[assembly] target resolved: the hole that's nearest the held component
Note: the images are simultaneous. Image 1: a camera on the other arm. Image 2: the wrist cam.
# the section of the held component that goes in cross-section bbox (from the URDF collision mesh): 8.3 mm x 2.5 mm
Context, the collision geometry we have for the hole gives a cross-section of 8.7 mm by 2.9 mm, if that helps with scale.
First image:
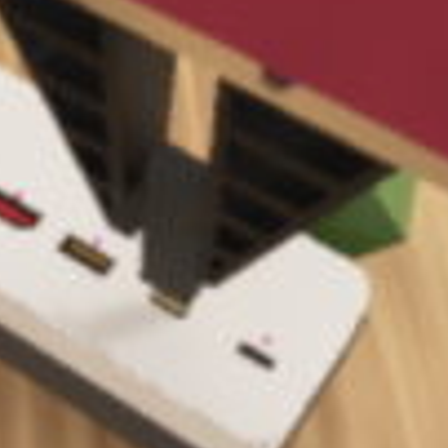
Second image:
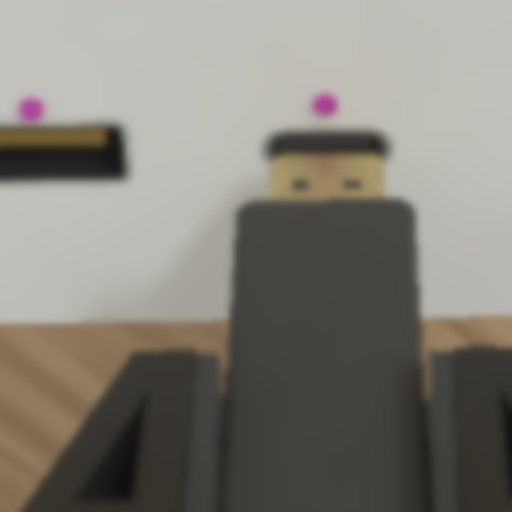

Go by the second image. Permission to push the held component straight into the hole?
Yes. It's lined up and straight, so guide it straight in.
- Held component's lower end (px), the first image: (169, 300)
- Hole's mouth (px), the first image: (169, 304)
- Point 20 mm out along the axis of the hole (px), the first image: (174, 252)
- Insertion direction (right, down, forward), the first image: [0.00, 0.44, 0.90]
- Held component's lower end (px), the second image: (326, 166)
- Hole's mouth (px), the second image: (326, 149)
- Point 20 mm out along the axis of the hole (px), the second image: (324, 353)
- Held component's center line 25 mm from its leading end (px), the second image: (325, 437)
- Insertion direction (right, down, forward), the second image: [-0.01, -0.53, 0.85]
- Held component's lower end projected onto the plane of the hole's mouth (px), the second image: (327, 149)
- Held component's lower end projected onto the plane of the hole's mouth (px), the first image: (169, 304)

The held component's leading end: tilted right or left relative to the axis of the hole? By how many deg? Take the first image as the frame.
Left, 0.2°
